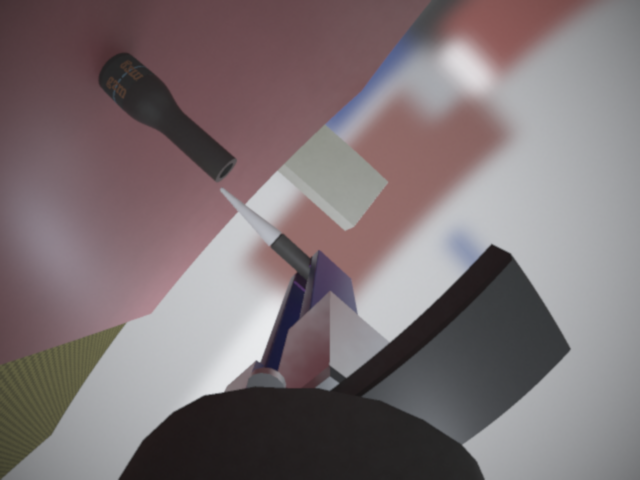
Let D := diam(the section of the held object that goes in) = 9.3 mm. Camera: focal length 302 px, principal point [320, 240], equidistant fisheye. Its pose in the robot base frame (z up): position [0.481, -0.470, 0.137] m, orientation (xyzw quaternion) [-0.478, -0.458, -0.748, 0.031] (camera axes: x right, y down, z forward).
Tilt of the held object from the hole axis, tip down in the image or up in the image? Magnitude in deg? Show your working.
Tip at [221, 188]
50 mm back along its center line: [294, 256]
If it were straight, that would be at [296, 254]
The difference has a component of 2.2 px down in the image
At about 2.02 px/mm, that's 2.2 / 2.02 = 1.1 mm
Its back end leans asin(1.1 / 50) = 1° that way, so its tip points up in the image
Answer: 1° up
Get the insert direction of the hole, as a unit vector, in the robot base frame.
[0.00, 0.00, -1.00]
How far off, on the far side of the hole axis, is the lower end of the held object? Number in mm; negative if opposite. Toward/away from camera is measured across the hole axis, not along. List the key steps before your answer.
Tip at [221, 188], hole at [226, 170]
Gap along the axis ≈ 3.5 mm
Pushed straight in, it lands at [216, 184]
Its miss has a component of 1.2 px away from the camera
Scale that way ≈ 0.51 px/mm
Offset = 1.2 / 0.51 = 2.4 mm
Answer: +2.4
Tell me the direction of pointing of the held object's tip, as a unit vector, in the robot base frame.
[-0.02, 0.01, -1.00]
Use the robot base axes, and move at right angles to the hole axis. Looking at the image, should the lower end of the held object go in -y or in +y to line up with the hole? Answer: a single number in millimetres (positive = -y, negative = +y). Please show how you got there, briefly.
Move down in the image ≈ -8.4 mm, along [0.68, -0.74, 0.00]
Move away from the camera ≈ -2.3 mm, along [0.74, 0.68, 0.00]
y: -8.4 × -0.74 + -2.3 × 0.68 = 4.7 mm
Answer: -4.7
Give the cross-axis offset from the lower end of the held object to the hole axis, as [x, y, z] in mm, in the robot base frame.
[-7.4, 4.6, 0.0]
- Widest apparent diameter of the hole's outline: 20 px
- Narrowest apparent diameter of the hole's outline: 5 px
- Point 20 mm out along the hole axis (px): [256, 196]
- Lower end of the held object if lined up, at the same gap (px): [231, 175]
